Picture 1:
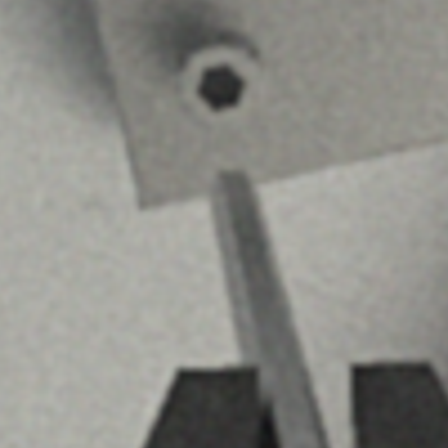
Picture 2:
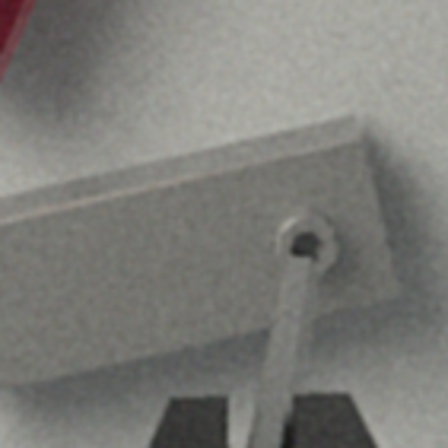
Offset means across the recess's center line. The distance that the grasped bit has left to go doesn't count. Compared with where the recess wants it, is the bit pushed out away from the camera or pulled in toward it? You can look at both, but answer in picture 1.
Pushed out
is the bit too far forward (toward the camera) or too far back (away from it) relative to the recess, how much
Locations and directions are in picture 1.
too far back, 2.8 mm
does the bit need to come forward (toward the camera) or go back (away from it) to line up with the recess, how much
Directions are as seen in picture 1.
forward, 2.8 mm
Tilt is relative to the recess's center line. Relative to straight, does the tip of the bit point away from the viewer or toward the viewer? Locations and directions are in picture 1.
away
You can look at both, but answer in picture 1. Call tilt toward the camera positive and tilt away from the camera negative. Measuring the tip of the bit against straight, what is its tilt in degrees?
-2°
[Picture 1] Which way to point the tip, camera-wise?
Toward the camera.
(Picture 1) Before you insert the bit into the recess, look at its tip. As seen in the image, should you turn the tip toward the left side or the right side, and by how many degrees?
The right side, 5 degrees
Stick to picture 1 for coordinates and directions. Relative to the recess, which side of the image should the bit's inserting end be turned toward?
Right
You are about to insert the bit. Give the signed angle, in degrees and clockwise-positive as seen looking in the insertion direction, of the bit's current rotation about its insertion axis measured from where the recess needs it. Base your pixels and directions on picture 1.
+11°
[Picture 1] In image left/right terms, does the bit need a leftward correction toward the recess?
Yes
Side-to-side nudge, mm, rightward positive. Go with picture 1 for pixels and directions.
-1.8 mm
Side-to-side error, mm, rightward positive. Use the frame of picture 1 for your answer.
1.8 mm
